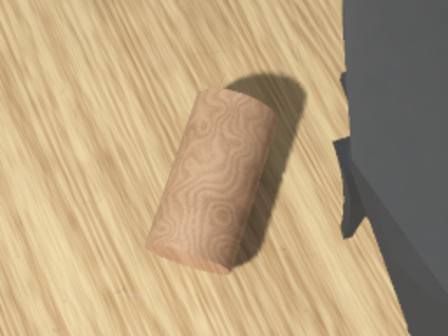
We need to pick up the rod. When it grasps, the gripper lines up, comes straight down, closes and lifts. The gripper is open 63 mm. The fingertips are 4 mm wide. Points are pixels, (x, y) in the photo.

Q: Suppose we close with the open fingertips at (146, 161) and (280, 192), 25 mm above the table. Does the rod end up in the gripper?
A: Yes.
